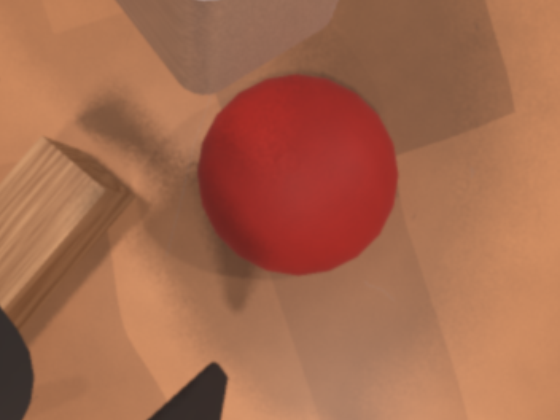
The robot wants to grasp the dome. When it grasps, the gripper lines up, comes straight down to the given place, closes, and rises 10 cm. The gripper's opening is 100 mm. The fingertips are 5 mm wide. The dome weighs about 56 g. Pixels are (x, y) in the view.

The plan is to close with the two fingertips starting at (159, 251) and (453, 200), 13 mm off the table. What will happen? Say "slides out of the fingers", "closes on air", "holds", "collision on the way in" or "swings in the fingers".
slides out of the fingers
